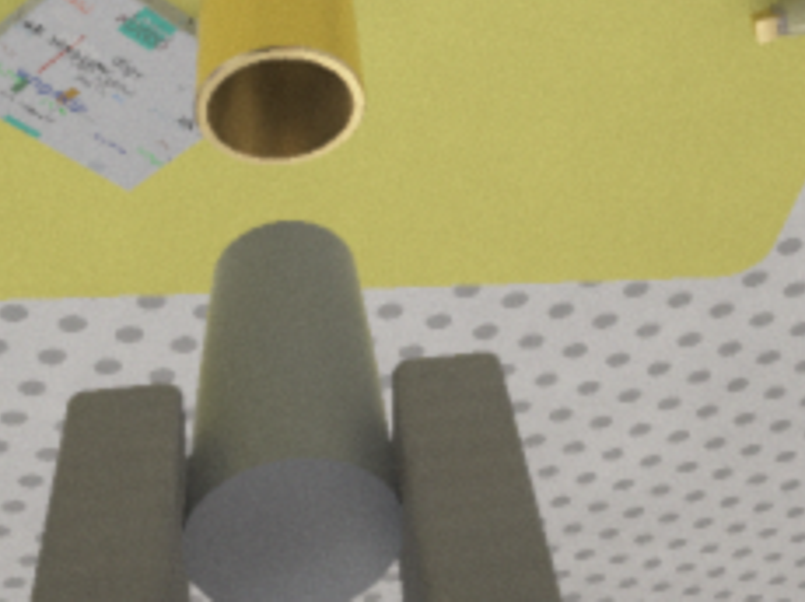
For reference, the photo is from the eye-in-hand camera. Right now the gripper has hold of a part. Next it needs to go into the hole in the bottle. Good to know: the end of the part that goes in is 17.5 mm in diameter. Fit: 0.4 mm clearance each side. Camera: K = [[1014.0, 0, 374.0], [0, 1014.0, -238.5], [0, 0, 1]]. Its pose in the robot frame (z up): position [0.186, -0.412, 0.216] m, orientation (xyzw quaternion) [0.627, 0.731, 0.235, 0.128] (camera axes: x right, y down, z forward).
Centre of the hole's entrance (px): (280, 110)
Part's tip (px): (285, 278)
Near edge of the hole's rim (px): (279, 57)
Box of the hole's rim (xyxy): [206, 57, 354, 159]
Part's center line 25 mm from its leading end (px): (293, 514)
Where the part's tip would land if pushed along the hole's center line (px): (279, 126)

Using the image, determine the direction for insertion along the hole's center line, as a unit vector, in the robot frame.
[0.00, 0.00, -1.00]

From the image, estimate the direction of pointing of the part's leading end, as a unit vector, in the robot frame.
[0.20, 0.03, -0.98]

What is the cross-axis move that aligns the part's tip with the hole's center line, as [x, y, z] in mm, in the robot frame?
[-2.9, -0.3, 0.0]

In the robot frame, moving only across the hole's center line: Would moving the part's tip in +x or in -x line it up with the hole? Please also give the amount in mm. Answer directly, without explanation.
-x, 3 mm

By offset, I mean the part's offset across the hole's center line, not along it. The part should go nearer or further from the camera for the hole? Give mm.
Nearer, 3 mm.

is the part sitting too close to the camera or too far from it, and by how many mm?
too far from the camera, 3 mm

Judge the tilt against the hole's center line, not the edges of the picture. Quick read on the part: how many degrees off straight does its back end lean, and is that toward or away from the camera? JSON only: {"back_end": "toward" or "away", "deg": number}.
{"back_end": "toward", "deg": 12}

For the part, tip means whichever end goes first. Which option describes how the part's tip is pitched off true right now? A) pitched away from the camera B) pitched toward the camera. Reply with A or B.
A

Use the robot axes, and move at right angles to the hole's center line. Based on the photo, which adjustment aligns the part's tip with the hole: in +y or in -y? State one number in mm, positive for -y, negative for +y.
0
